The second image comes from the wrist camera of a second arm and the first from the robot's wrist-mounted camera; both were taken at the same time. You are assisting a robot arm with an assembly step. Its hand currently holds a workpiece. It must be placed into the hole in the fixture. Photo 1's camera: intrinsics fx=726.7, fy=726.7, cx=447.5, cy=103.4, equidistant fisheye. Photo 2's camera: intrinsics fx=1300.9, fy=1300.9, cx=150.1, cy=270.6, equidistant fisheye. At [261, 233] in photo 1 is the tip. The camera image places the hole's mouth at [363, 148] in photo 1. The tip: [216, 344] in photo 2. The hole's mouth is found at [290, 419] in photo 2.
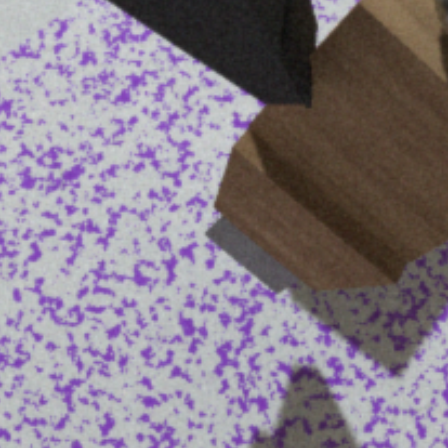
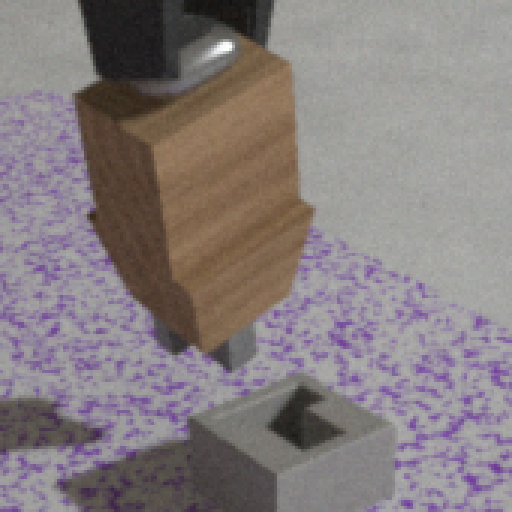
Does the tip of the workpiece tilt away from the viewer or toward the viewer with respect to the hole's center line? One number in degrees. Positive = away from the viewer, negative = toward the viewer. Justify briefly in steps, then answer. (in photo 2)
If it were straight, the workpiece would be seen about 63° from end-on
It's seen about 43° from end-on
Its back end leans 63 - 43 = 20° toward the viewer, so its tip points away from the viewer
=> 20

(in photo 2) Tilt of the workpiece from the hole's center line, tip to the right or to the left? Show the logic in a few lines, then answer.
Tip at [216, 344]
50 mm back along its center line: [194, 172]
If it were straight, that would be at [204, 131]
The difference has a component of 9.0 px to the left
At about 4.89 px/mm, that's 9.0 / 4.89 = 1.8 mm
Its back end leans asin(1.8 / 50) = 2° that way, so its tip points to the right
=> right

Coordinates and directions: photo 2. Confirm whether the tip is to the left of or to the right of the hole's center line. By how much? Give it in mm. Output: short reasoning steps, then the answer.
Tip at [216, 344], hole at [290, 419]
Gap along the axis ≈ 3.2 mm
Pushed straight in, it lands at [216, 357]
Its miss has a component of 70.7 px to the left
Scale that way ≈ 4.63 px/mm
Offset = 70.7 / 4.63 = 15.3 mm
=> left, 15.3 mm

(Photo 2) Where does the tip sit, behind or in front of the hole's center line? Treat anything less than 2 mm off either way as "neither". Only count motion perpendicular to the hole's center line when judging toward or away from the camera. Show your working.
Photo 2: tip at [216, 344], hole at [290, 419]
Photo 1: tip at [261, 233], hole at [363, 148]
Let g be the gap along the axis, d the offset away from photo 2's camera, and s the offset to the right in photo 2
s ≈ -15.3 mm
In photo 2 it looks 17.3 mm out along the axis: 0.87 g + 0.5 d + 0.02 s = 17.3
In photo 1 it looks -25.7 mm out along the axis: 0.48 g - 0.59 d + 0.65 s = -25.7
Solving: g = 3.3 mm, d = 29.4 mm
=> behind
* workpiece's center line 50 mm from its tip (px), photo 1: [393, 122]
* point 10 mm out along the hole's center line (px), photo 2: [289, 376]
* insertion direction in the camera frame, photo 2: [0.07, 0.92, 0.39]
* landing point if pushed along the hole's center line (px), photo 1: [260, 238]

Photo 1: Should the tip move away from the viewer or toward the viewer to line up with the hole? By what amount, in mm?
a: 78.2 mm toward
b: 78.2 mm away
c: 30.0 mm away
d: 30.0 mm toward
c

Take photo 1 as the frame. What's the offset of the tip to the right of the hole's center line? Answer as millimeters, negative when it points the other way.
-14.2

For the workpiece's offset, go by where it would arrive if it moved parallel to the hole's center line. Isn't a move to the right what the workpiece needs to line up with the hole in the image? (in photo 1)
Yes
